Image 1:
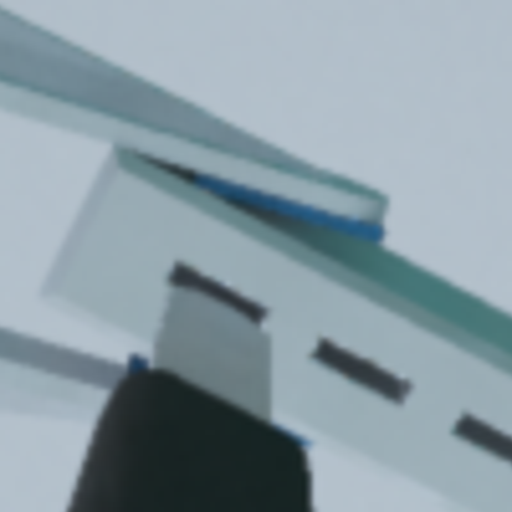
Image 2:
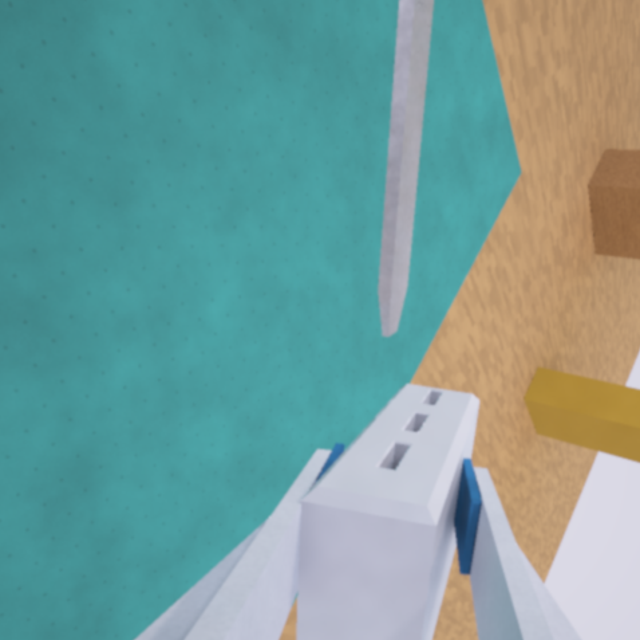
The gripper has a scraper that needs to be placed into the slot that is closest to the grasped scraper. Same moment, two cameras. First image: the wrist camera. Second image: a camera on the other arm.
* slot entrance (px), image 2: (394, 454)
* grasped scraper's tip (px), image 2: (389, 333)
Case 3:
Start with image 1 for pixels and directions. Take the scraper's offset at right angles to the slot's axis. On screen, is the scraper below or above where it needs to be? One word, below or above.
above
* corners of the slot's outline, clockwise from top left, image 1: (176, 260), (270, 310), (259, 331), (165, 282)
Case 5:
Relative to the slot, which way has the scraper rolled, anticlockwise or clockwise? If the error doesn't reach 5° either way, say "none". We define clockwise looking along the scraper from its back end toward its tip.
none
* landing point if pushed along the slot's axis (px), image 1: (222, 274)
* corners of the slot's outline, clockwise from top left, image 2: (395, 441), (410, 443), (394, 469), (377, 466)
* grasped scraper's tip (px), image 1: (219, 306)
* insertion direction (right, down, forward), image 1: [0.00, -0.30, 0.95]
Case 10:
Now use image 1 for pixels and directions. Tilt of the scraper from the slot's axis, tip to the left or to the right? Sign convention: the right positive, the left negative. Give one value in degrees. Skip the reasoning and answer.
0
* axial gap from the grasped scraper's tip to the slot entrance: 24 mm
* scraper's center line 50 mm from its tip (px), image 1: (208, 398)
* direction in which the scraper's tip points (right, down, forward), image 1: [0.01, -0.30, 0.96]
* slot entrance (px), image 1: (218, 296)
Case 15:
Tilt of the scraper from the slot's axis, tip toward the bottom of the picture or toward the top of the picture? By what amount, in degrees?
0°
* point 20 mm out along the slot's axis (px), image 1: (215, 324)
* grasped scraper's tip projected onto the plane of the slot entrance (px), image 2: (379, 453)
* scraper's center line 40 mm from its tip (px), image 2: (411, 73)
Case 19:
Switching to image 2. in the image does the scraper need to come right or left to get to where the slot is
right
